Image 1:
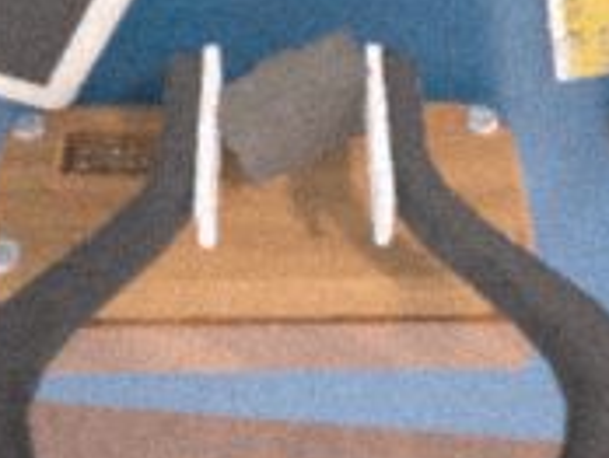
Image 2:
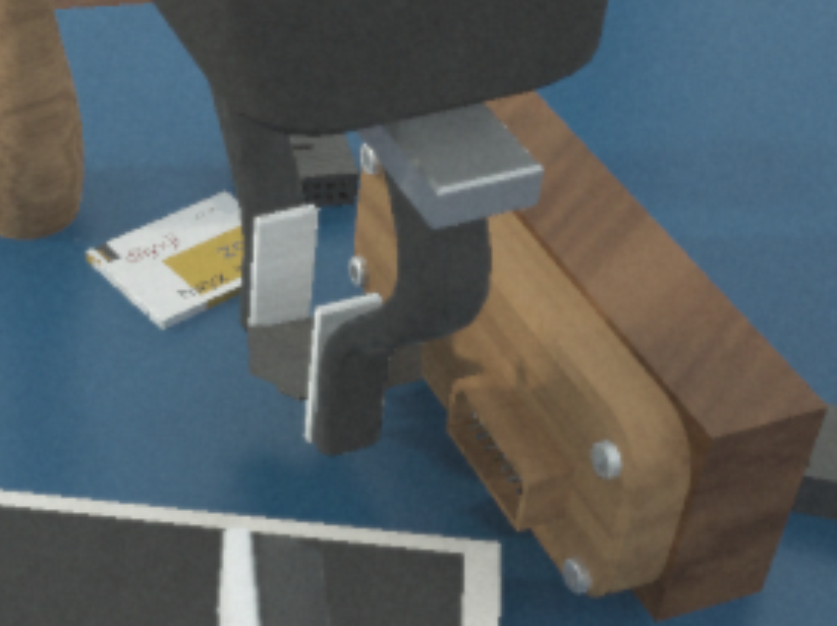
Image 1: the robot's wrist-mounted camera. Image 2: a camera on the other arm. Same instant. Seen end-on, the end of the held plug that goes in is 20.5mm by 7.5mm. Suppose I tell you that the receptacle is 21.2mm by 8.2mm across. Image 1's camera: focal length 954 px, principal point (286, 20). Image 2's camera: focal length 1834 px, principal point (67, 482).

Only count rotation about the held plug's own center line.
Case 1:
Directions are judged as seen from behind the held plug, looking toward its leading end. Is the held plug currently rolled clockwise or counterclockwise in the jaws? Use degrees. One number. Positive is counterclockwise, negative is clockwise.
25
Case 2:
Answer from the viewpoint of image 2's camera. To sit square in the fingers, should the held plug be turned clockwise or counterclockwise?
Clockwise
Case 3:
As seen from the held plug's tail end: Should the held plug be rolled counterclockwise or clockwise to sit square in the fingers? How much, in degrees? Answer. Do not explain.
25 degrees clockwise
